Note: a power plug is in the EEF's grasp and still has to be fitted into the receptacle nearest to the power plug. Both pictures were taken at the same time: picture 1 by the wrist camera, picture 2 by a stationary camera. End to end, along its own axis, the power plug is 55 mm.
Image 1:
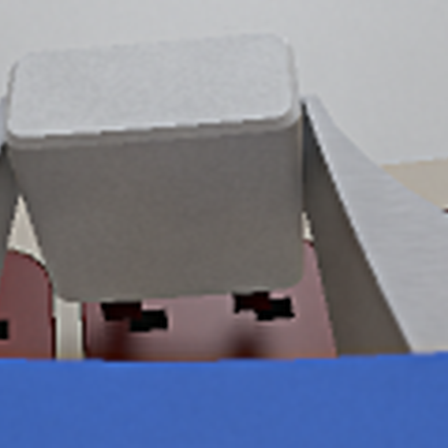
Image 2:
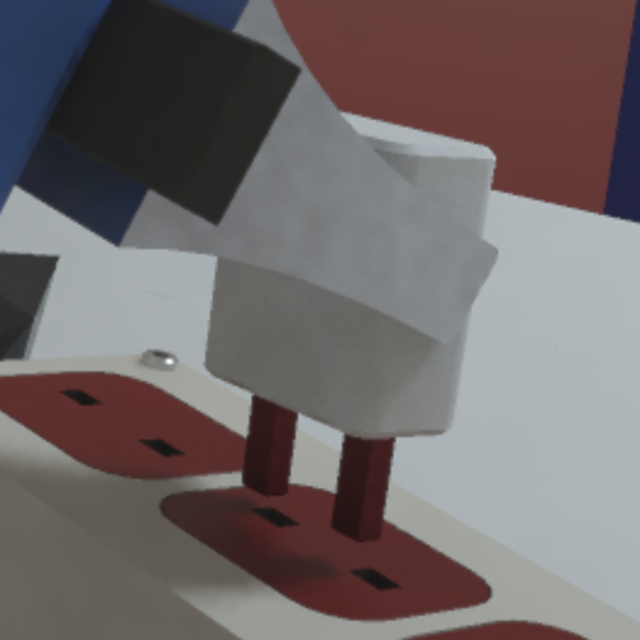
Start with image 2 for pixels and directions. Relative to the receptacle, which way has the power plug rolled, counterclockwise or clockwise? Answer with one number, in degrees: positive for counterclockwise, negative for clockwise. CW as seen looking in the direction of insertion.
-5
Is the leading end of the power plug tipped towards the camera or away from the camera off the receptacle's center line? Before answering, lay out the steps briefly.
If it were straight, the power plug would be seen about 70° from end-on
It's seen about 75° from end-on
Its tail end leans 75 - 70 = 5° away from the camera, so its leading end points towards the camera
Final answer: towards
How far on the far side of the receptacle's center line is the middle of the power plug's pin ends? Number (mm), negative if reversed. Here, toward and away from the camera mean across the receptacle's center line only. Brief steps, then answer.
Image 2: leading end at (308, 512), receptacle at (323, 547)
Image 1: leading end at (187, 308), receptacle at (211, 315)
Let g be the gap along the axis, d the offset away from image 2's camera, and s the offset to the right in image 2
s ≈ -3.3 mm
In image 2 it looks 4.3 mm out along the axis: 0.93 g + 0.36 d = 4.3
In image 1 it looks -4.0 mm across the axis (right is positive): -0.81 d + 0.58 s = -4.0
Solving: g = 3.6 mm, d = 2.6 mm
Final answer: +2.6
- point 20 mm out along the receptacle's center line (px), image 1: (215, 247)
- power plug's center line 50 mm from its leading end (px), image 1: (152, 108)
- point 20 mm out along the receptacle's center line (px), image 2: (354, 416)
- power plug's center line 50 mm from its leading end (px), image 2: (357, 161)
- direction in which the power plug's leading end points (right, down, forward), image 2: [-0.12, 0.94, 0.32]
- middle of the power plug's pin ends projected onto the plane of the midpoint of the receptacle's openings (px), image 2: (302, 535)
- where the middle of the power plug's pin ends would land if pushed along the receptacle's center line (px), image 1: (187, 319)
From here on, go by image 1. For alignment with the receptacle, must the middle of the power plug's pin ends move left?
no
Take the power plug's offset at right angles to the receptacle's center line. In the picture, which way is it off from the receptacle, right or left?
left
